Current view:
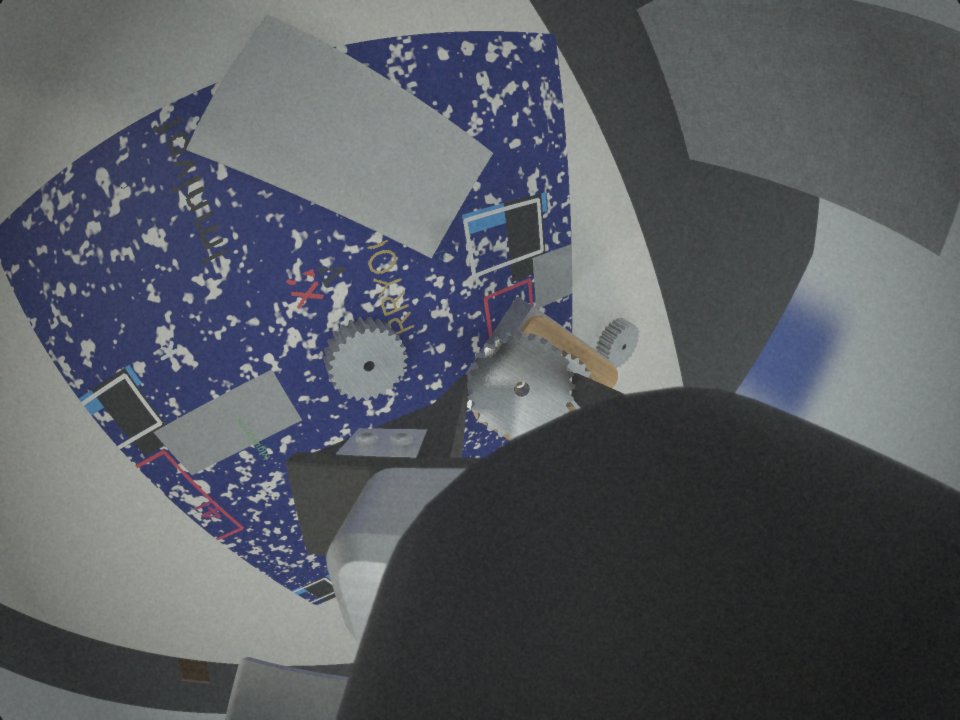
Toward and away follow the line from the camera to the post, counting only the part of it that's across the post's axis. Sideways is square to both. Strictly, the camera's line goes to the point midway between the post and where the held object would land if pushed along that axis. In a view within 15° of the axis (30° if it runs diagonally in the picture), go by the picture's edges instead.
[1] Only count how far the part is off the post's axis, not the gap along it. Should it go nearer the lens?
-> No
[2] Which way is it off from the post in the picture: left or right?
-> Left
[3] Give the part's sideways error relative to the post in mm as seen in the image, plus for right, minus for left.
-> -16.6 mm
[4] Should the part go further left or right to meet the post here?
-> right
